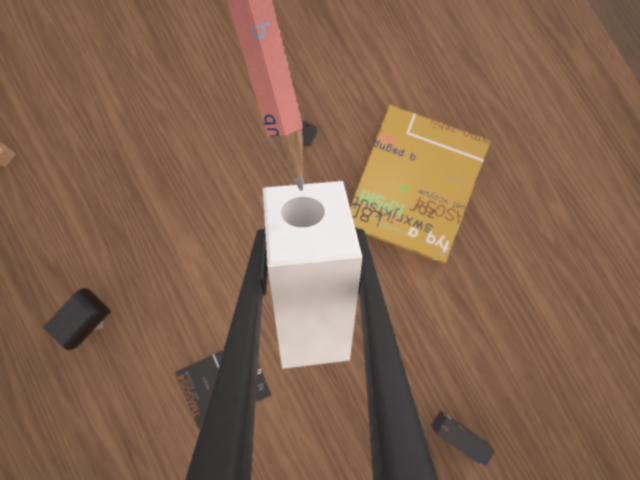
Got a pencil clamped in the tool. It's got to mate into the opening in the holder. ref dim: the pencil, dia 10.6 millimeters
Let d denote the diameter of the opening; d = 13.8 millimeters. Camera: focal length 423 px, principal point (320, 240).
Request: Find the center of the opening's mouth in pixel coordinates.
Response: (302, 211)

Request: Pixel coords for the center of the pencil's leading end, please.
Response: (301, 190)

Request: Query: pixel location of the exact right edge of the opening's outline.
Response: (325, 210)

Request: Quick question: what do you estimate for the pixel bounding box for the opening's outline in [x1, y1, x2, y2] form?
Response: [280, 196, 325, 227]

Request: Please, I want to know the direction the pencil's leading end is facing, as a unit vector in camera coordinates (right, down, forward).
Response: [0.21, 0.80, 0.56]

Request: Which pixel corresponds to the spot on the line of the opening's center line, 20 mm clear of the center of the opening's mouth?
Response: (300, 159)

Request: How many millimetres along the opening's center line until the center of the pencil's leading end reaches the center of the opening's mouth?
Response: 11.6 mm

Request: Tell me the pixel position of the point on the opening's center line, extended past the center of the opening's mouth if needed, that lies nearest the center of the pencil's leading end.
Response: (301, 182)

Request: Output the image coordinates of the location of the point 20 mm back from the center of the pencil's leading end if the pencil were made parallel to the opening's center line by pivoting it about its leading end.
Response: (299, 129)

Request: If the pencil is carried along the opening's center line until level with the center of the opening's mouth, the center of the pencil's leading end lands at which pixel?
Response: (302, 218)

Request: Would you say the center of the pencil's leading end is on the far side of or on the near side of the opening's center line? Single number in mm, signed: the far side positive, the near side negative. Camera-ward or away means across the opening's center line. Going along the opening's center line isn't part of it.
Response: -3.2

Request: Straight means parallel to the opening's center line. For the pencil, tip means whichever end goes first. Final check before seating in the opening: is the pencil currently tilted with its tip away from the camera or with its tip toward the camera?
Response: It is tilted with its tip 14° toward the camera.

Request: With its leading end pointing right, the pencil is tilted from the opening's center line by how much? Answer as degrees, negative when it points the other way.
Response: +12

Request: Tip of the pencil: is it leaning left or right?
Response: Right.

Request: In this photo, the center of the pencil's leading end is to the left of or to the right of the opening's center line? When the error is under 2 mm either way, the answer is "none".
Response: none

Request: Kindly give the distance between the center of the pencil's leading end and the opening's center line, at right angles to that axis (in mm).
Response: 3.2
